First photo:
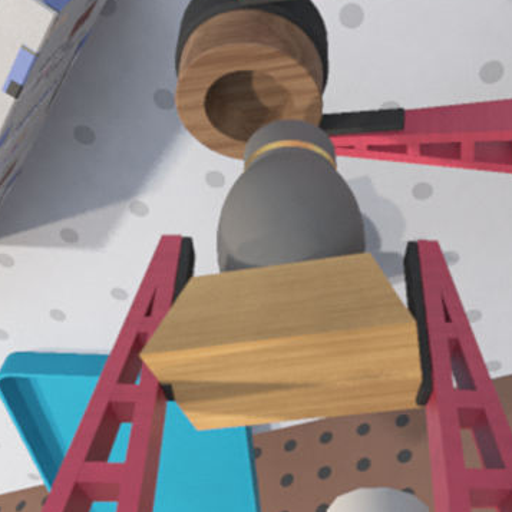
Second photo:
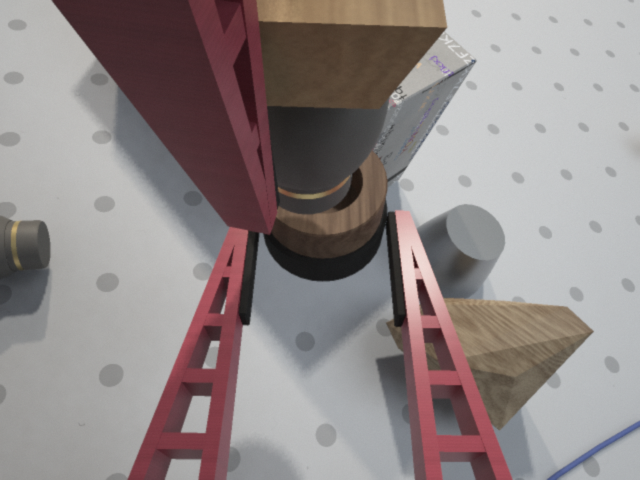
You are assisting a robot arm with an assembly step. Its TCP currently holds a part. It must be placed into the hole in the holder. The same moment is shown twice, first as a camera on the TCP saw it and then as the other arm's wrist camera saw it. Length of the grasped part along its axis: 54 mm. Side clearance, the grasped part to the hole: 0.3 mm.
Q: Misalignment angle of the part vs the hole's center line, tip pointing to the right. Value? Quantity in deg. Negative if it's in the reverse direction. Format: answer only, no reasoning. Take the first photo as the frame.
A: -1
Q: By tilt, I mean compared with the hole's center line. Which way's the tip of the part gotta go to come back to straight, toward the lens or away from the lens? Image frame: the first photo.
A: Toward
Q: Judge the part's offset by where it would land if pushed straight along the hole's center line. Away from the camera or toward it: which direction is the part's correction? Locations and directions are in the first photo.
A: Toward the camera.
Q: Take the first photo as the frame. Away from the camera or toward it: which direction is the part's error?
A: Away from the camera.
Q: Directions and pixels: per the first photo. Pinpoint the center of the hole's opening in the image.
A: (249, 108)
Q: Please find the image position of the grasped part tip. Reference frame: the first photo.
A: (290, 154)
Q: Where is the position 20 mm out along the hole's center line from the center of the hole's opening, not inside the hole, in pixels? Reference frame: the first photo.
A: (244, 174)
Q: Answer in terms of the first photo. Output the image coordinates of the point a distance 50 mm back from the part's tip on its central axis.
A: (292, 361)
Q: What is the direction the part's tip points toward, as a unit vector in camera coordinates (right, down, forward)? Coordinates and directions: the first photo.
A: [-0.02, -0.81, 0.59]
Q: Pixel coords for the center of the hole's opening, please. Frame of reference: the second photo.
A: (323, 179)
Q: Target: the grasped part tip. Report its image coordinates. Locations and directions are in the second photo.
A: (306, 178)
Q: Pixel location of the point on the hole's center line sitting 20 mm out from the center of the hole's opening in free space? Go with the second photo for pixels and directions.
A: (323, 123)
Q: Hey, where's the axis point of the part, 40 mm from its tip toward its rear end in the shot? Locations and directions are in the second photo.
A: (305, 11)
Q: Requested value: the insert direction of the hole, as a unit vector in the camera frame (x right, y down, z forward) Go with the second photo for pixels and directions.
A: [0.00, 0.47, 0.88]
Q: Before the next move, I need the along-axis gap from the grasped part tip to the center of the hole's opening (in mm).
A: 12 mm
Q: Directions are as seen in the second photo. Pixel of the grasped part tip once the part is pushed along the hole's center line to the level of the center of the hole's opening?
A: (308, 208)
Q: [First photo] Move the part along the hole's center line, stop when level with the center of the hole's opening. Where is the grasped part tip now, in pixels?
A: (291, 115)
